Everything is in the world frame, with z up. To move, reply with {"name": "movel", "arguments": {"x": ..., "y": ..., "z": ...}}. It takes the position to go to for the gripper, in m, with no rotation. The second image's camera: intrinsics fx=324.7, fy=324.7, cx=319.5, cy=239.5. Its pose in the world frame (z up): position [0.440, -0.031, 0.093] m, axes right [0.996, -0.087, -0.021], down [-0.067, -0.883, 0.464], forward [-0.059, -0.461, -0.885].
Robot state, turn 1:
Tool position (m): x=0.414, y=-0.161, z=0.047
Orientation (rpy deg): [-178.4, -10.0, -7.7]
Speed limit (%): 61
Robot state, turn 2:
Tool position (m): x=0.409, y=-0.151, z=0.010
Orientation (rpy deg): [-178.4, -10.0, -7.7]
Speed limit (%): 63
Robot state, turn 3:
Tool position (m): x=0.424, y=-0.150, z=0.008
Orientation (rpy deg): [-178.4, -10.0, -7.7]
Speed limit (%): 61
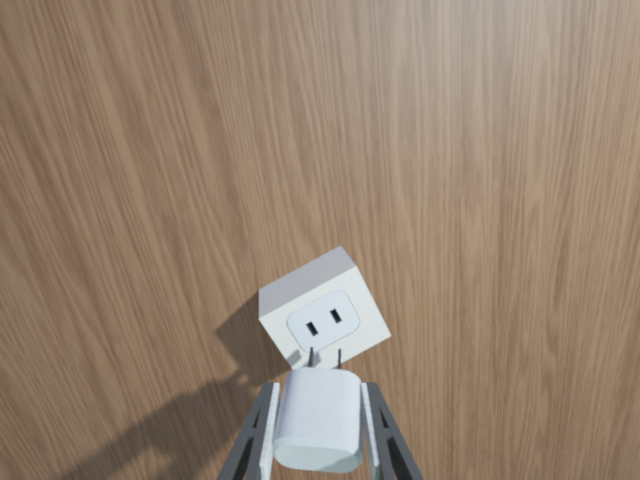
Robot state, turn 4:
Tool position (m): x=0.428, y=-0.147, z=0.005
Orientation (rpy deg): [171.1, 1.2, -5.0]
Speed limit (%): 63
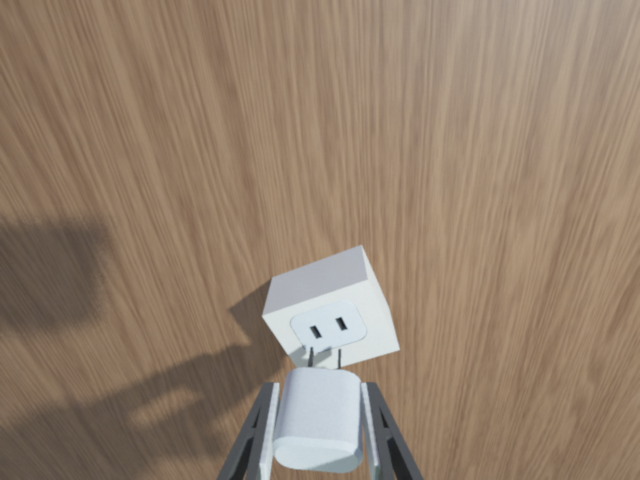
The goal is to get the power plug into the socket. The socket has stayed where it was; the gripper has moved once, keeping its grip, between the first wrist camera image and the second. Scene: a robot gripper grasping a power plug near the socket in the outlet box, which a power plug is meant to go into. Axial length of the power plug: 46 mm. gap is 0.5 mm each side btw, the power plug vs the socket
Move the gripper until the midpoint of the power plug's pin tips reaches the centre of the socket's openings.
{"name": "movel", "arguments": {"x": 0.430, "y": -0.137, "z": 0.001}}

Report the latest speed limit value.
63%
